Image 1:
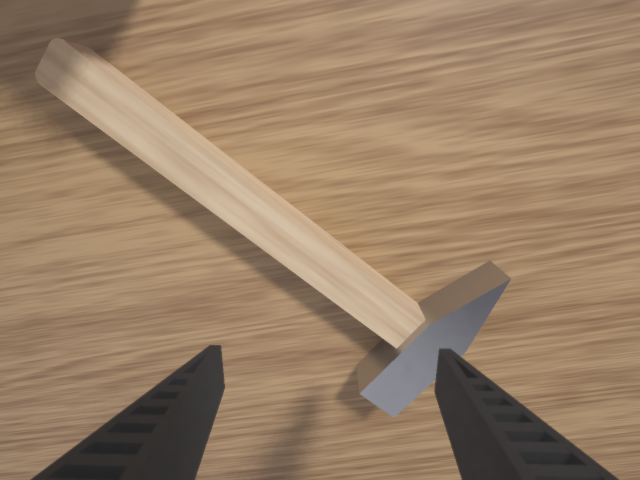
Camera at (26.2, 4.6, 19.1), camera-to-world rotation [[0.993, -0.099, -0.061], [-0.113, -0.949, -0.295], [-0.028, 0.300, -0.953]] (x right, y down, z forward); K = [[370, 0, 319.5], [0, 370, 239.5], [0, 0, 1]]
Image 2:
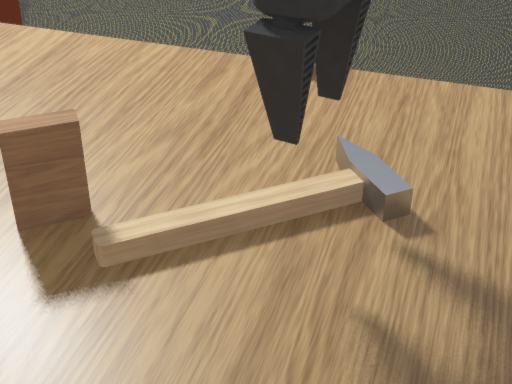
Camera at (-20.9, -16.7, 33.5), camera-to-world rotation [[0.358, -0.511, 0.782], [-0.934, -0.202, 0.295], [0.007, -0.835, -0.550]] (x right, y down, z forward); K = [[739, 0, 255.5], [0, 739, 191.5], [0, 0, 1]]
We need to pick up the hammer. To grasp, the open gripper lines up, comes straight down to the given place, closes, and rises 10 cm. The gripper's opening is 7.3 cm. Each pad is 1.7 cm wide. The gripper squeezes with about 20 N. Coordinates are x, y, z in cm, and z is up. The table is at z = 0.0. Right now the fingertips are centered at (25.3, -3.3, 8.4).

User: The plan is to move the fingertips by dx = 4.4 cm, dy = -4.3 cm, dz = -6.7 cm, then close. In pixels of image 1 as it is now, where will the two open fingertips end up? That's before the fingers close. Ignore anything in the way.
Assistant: (350, 350) and (486, 352)

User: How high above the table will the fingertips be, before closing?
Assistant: 1.7 cm

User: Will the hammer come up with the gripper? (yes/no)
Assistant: yes

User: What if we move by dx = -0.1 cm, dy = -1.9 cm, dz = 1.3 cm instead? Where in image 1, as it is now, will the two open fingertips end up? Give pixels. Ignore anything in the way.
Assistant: (220, 440) and (446, 445)

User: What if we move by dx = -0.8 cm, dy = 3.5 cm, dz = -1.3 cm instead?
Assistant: (191, 260) and (400, 261)
